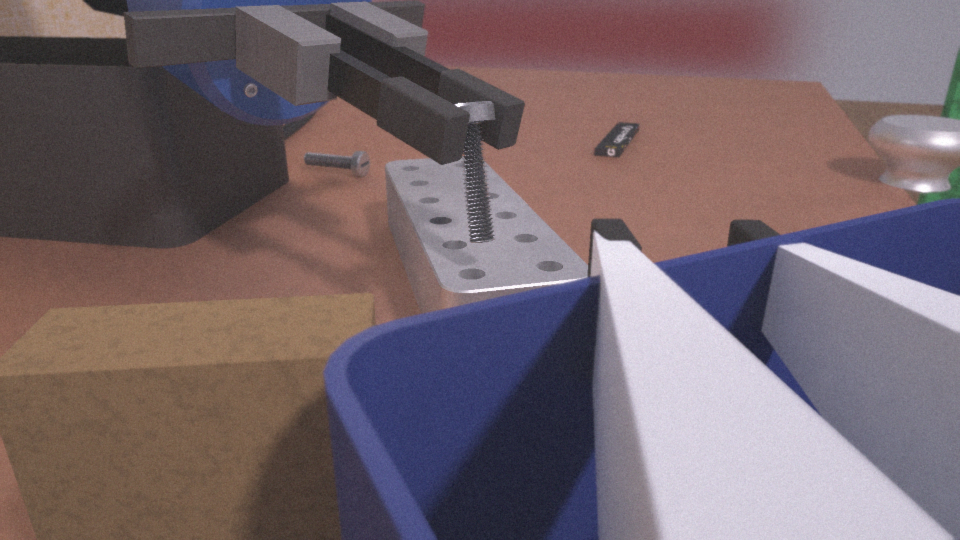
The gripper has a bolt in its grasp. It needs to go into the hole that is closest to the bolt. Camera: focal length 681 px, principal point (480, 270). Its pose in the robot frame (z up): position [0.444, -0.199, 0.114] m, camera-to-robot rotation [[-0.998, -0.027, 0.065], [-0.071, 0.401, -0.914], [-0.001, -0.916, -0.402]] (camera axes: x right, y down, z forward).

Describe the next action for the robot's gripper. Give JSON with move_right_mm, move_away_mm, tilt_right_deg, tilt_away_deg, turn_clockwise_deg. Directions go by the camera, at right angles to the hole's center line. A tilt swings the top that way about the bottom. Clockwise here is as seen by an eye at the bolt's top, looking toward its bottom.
{"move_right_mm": -3.2, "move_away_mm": -2.5, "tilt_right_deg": 6, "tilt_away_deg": -13, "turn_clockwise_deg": 0}
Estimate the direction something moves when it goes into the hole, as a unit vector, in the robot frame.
[0.00, 0.00, -1.00]
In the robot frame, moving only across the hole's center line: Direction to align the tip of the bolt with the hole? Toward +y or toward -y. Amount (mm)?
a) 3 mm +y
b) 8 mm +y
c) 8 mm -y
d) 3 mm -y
a
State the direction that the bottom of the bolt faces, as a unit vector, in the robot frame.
[-0.12, 0.21, -0.97]
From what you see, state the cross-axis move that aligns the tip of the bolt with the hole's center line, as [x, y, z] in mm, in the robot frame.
[3.0, 2.7, 0.0]
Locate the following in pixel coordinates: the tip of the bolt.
(482, 241)
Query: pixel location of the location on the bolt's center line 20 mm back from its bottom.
(475, 174)
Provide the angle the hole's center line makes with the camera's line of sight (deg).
66
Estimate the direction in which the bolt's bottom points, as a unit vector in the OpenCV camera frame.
[0.11, 0.98, 0.19]
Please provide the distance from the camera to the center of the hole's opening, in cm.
20.7 cm
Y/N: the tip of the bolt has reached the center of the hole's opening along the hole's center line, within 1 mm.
no
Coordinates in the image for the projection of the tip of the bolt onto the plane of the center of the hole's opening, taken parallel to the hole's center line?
(482, 270)
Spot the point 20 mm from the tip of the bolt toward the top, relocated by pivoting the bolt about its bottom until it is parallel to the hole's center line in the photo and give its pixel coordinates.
(482, 176)
